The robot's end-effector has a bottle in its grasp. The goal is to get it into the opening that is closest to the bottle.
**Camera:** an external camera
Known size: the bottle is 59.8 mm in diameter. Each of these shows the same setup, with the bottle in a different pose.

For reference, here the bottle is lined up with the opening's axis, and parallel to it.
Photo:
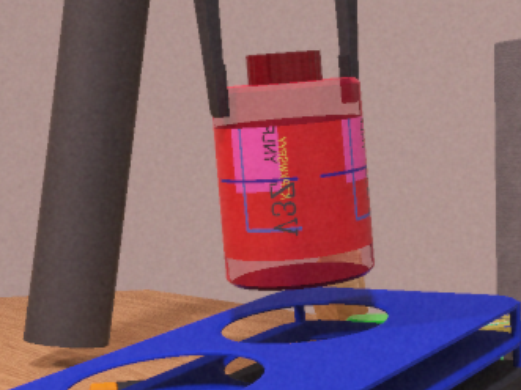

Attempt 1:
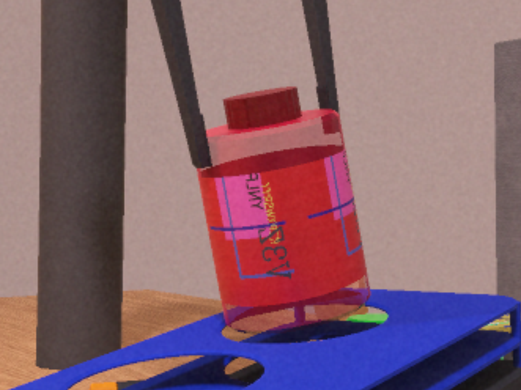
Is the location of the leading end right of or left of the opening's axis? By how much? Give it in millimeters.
Left, 2.0 mm

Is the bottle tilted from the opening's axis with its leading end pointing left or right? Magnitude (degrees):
Right, 5 degrees
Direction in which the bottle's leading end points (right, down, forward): [0.17, 0.98, 0.09]

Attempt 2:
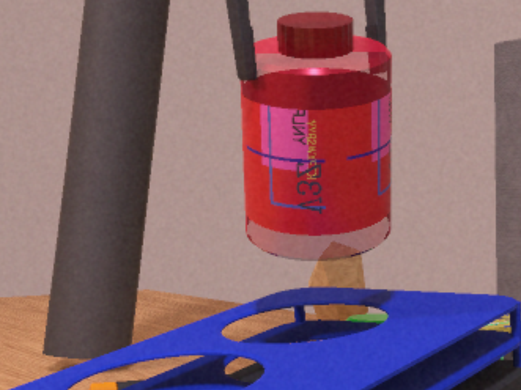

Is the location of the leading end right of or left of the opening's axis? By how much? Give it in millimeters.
Right, 8.6 mm

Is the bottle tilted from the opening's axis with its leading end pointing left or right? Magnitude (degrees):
Left, 3 degrees
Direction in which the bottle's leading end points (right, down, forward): [0.00, 0.96, 0.29]

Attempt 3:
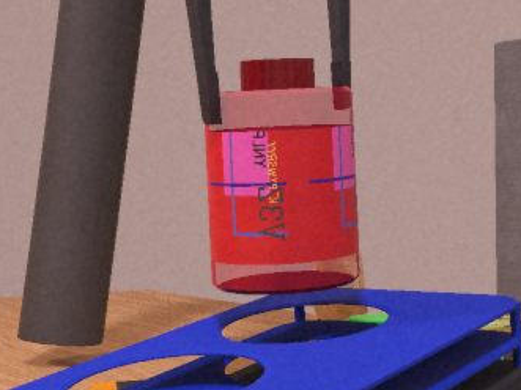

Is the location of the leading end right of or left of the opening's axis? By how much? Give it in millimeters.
Left, 6.0 mm

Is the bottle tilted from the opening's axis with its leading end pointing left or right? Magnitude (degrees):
Left, 2 degrees
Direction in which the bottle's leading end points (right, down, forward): [0.04, 1.00, 0.01]

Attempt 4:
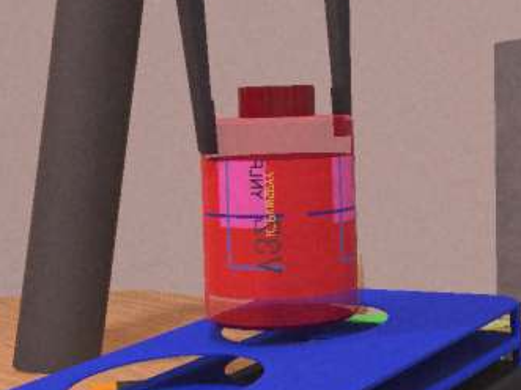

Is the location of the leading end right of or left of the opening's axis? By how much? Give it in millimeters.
Left, 8.6 mm

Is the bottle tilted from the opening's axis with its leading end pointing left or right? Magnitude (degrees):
Left, 3 degrees
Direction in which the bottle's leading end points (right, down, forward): [0.03, 1.00, 0.00]

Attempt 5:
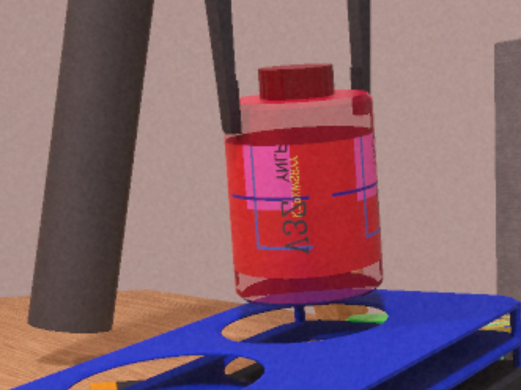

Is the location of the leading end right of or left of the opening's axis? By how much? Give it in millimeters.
Right, 3.1 mm

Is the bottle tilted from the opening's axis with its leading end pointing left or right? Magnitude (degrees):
Left, 1 degree
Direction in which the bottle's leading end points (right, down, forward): [0.06, 0.99, 0.09]

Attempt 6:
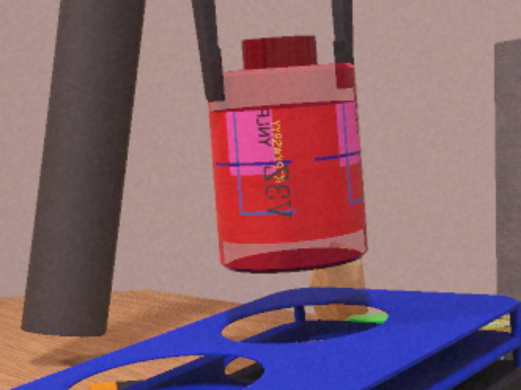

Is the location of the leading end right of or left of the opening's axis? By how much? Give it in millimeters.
Left, 2.1 mm

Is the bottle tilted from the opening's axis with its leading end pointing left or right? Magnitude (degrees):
0 degrees
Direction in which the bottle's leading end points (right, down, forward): [0.07, 1.00, 0.03]

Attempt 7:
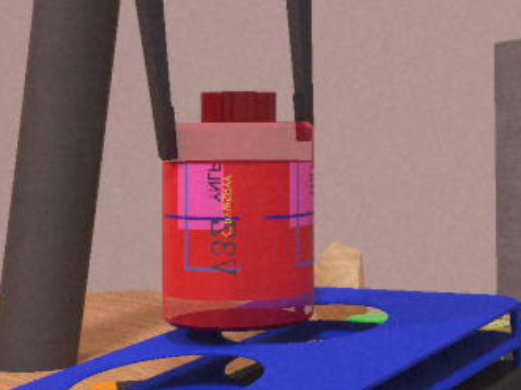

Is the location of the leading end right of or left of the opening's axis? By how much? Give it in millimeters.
Left, 26.1 mm

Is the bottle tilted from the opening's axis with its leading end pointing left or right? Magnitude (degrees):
Left, 5 degrees
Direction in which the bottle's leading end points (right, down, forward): [0.00, 1.00, -0.03]
